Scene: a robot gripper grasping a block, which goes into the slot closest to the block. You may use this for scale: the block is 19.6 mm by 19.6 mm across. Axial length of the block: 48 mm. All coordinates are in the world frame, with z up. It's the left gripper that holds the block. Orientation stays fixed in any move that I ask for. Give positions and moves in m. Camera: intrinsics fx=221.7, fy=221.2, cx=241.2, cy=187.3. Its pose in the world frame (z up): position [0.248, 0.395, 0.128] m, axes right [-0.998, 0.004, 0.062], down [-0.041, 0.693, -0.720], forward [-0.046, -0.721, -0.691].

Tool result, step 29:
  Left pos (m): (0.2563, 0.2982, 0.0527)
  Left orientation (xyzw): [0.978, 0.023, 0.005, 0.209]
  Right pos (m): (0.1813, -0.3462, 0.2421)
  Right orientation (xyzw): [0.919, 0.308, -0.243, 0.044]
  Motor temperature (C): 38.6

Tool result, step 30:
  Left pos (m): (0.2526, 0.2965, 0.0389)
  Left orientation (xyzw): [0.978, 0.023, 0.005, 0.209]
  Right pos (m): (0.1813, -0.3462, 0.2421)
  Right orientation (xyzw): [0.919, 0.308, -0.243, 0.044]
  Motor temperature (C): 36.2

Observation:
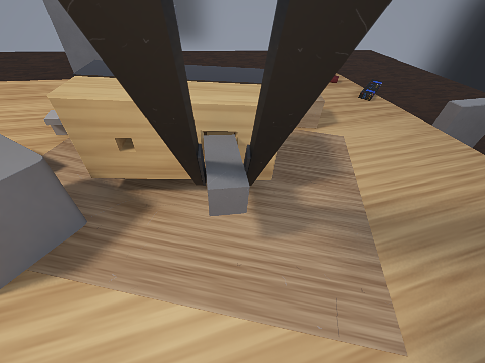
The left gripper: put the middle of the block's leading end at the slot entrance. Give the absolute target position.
(0.2524, 0.2952, 0.0389)
